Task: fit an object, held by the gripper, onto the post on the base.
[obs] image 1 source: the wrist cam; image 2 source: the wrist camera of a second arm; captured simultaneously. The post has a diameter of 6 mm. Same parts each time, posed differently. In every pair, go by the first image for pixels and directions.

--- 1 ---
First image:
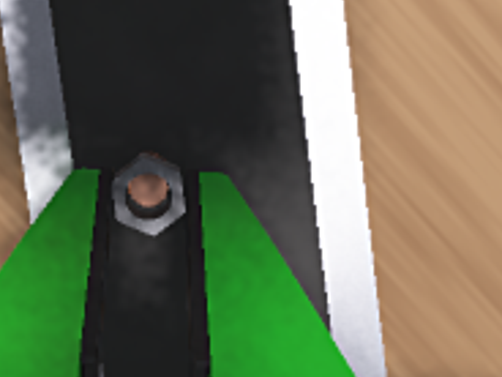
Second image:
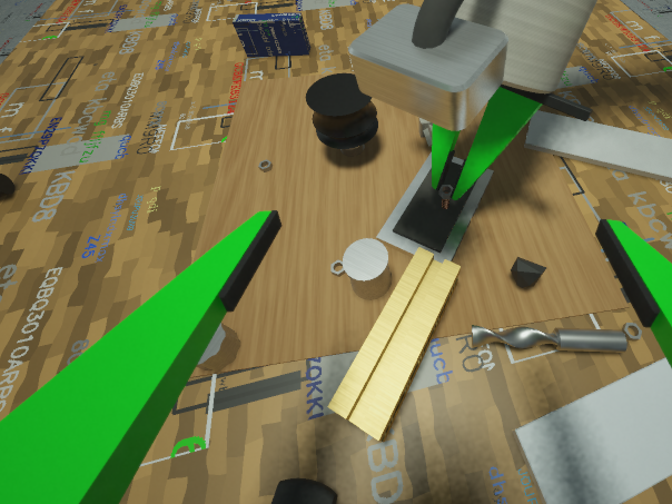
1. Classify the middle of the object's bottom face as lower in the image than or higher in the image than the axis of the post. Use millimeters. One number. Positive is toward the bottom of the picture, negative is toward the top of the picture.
0.0
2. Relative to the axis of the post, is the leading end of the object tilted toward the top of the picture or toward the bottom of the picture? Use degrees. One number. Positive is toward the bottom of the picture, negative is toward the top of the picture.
0
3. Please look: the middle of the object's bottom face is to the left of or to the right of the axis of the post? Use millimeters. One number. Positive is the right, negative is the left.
0.0
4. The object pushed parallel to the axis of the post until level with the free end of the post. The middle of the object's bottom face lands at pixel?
[148, 187]

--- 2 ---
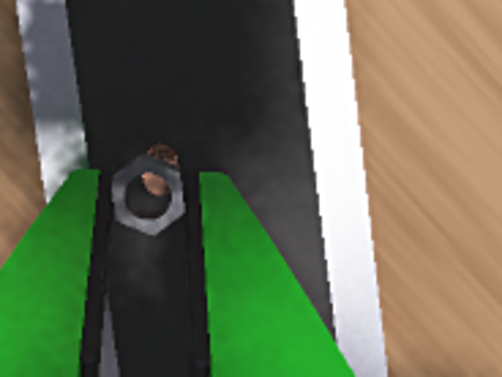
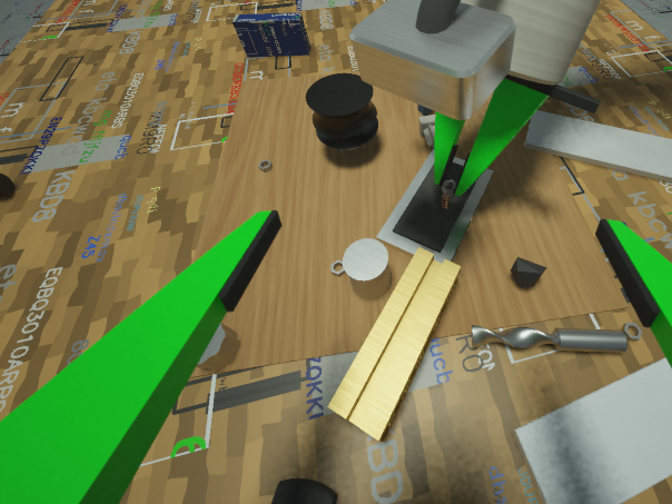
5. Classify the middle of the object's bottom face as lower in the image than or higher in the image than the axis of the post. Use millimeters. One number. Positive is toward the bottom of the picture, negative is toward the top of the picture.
0.2
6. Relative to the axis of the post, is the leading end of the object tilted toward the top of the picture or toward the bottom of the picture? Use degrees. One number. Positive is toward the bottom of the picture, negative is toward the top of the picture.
0
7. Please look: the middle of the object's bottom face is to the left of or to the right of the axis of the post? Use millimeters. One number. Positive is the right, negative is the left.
-1.8
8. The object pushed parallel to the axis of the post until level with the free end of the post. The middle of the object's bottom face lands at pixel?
[149, 178]

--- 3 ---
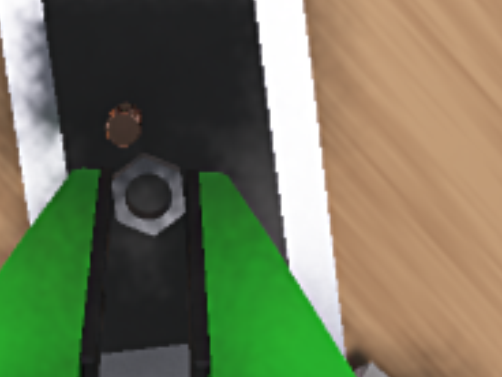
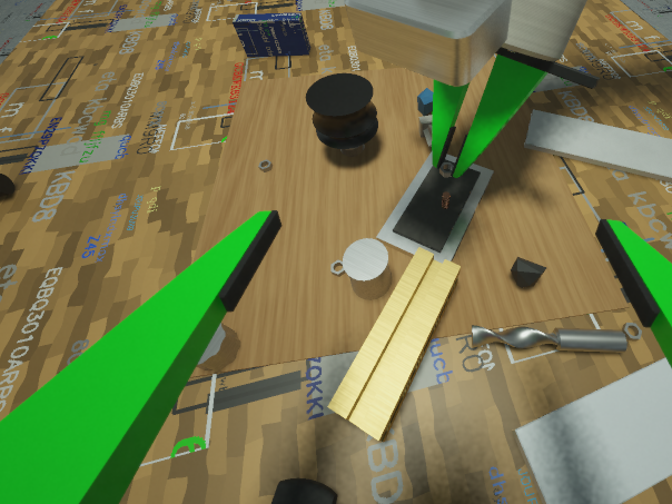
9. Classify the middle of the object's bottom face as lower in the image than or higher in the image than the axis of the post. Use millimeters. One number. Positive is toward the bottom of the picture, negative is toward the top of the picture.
6.5
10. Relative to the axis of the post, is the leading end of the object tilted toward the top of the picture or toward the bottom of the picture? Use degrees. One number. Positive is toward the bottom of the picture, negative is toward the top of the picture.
0
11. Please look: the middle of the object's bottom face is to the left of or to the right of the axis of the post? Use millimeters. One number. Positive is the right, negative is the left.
4.4
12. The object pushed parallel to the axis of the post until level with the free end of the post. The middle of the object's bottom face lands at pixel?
[149, 167]

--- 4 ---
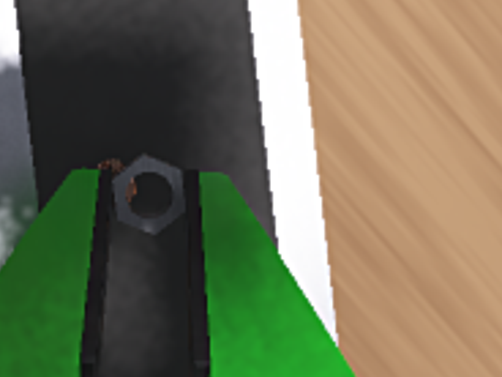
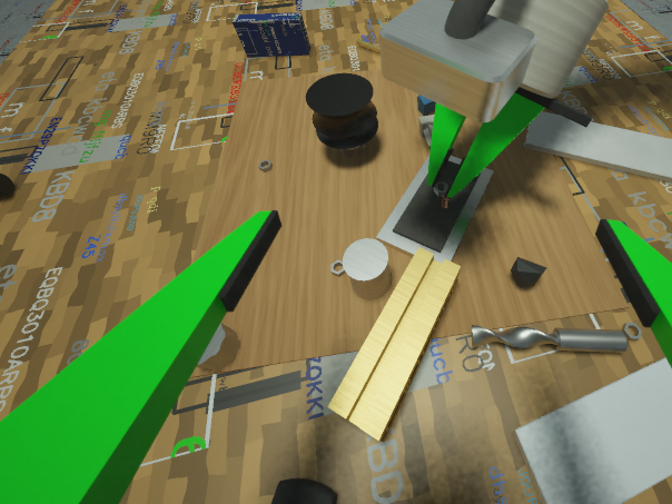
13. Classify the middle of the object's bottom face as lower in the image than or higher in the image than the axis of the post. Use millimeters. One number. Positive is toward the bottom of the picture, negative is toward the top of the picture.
0.2
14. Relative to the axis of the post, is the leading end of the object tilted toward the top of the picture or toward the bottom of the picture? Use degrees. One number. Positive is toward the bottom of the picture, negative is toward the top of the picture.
1
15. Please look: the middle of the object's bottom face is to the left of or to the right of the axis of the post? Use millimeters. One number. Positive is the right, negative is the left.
4.6
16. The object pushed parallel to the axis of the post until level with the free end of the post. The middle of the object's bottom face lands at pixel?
[147, 189]

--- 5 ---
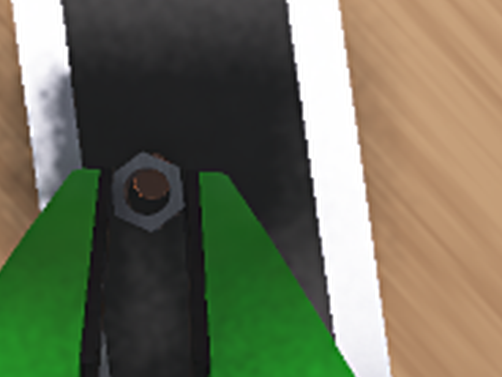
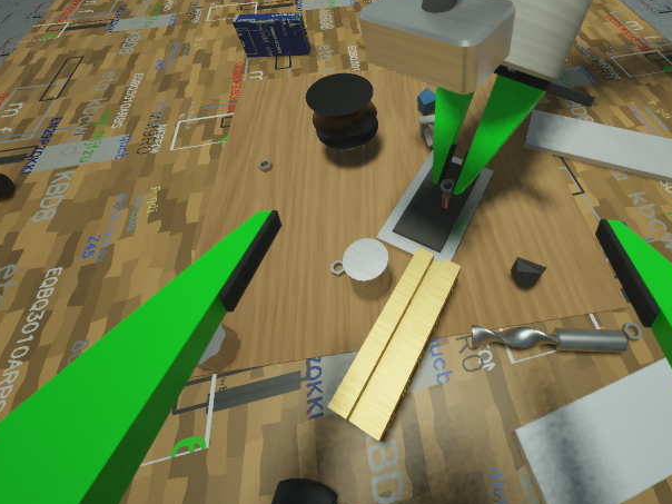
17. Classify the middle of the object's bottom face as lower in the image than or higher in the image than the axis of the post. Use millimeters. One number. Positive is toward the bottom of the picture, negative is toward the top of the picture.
1.2
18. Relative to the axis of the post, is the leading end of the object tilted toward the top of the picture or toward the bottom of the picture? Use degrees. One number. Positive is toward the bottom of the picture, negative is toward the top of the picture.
11
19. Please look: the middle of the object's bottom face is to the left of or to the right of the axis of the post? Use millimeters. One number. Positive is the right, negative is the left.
0.0
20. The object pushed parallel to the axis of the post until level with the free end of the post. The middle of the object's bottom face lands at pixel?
[152, 188]

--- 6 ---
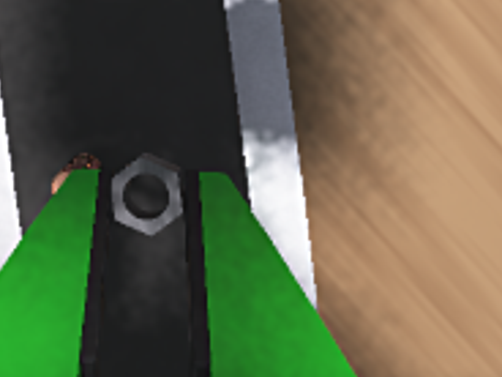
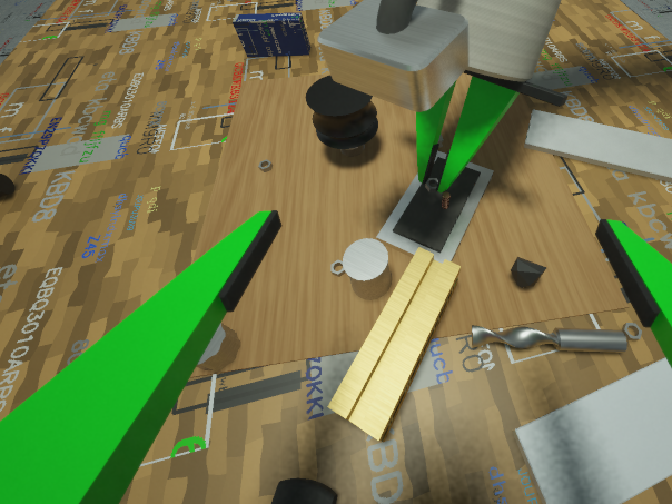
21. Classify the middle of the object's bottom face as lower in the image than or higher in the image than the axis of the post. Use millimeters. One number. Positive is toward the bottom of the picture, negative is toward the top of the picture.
-0.4
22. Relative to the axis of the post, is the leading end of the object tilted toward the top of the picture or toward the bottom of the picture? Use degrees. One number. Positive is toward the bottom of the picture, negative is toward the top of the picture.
1
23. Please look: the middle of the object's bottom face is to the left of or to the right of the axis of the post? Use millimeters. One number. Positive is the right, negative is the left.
12.0
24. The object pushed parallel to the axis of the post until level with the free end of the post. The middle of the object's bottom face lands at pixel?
[151, 188]
